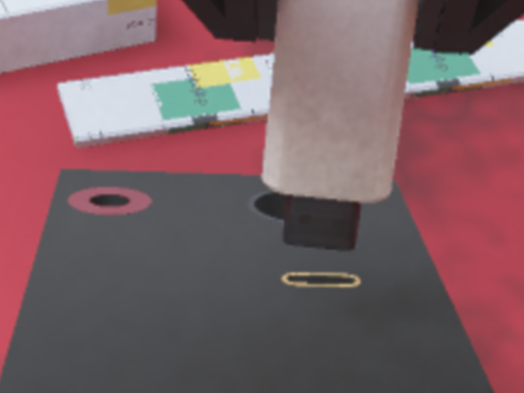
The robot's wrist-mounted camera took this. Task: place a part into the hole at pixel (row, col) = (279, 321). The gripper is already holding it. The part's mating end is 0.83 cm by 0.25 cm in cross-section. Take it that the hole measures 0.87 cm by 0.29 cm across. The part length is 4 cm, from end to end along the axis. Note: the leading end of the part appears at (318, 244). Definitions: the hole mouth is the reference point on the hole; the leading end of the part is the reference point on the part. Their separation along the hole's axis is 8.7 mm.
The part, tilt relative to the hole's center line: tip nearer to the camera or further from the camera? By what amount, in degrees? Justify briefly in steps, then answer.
Tip at (318, 244)
20 mm back along its center line: (340, 67)
If it were straight, that would be at (331, 64)
The difference has a component of 2.1 px nearer to the camera
At about 2.18 px/mm, that's 2.1 / 2.18 = 1.0 mm
Its rear end leans asin(1.0 / 20) = 3° that way, so its tip points further from the camera
Final answer: further, 3°
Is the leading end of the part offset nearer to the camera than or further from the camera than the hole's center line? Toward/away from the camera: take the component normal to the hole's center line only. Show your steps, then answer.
Tip at (318, 244), hole at (321, 279)
Gap along the axis ≈ 8.7 mm
Pushed straight in, it lands at (313, 316)
Its miss has a component of 36.5 px nearer to the camera
Scale that way ≈ 3.28 px/mm
Offset = 36.5 / 3.28 = 11.1 mm
Final answer: nearer
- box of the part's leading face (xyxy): [282, 237, 355, 251]
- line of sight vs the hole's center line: 68°
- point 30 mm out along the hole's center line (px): (339, 31)
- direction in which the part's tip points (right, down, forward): [-0.09, 0.86, 0.50]
